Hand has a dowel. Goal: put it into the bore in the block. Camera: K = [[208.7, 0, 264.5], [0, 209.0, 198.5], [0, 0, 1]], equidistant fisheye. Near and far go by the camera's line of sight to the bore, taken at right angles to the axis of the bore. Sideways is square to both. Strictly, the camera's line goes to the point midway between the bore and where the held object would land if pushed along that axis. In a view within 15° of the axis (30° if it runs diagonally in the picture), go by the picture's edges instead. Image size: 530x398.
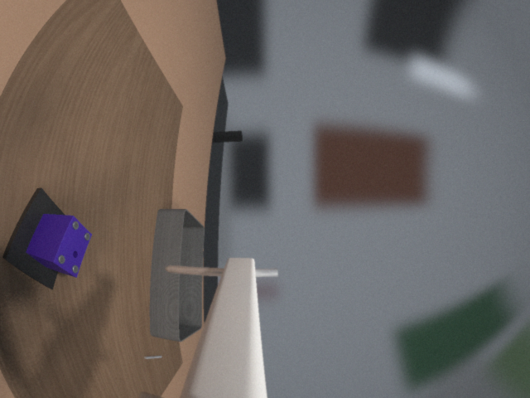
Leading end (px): (166, 268)
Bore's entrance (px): (75, 254)
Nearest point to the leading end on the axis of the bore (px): (166, 268)
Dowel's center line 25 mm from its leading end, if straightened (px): (204, 271)
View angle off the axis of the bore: 39 deg
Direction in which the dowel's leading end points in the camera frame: [-1.00, 0.01, -0.01]
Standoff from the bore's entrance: 88.3 mm
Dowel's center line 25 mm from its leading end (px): (204, 271)
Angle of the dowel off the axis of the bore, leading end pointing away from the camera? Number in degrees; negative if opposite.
0
